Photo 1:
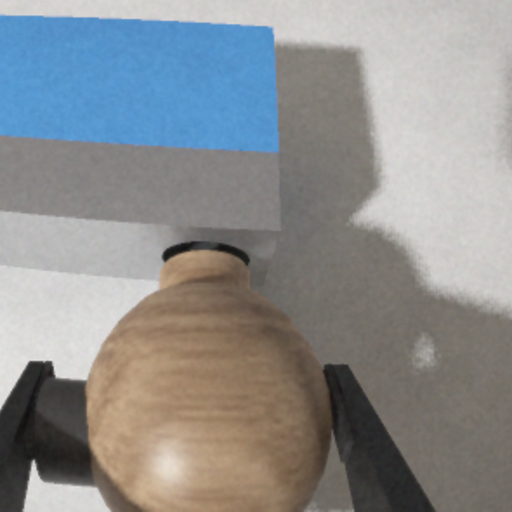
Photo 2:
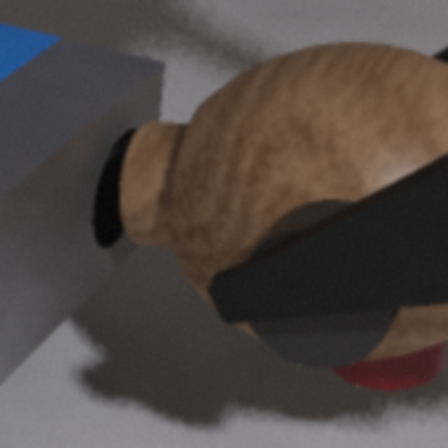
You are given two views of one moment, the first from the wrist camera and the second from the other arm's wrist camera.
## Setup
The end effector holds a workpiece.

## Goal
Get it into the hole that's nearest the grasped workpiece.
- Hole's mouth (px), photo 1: (205, 259)
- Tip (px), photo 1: (204, 272)
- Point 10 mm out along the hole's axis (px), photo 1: (204, 293)
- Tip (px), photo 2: (142, 182)
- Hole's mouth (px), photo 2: (119, 189)
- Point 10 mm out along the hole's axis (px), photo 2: (165, 201)
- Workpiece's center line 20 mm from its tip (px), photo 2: (239, 192)
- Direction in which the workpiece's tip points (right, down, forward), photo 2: [-0.89, -0.17, 0.42]
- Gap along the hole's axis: 5.0 mm
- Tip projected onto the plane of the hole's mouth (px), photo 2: (120, 176)
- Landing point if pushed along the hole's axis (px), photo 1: (205, 255)
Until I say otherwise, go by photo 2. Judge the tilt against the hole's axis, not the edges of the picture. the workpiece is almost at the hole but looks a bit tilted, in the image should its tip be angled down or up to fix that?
its tip should be angled up.
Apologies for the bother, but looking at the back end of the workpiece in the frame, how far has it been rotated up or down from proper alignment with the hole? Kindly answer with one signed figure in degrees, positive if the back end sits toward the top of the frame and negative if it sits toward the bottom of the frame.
+8.2°
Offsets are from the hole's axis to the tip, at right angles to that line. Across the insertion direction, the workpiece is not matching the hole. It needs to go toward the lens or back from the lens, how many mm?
Back from the lens, 1.6 mm.
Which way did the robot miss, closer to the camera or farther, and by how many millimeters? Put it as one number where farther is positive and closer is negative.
-1.6 mm
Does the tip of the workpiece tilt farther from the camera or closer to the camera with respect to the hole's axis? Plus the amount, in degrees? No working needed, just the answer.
1.3° farther
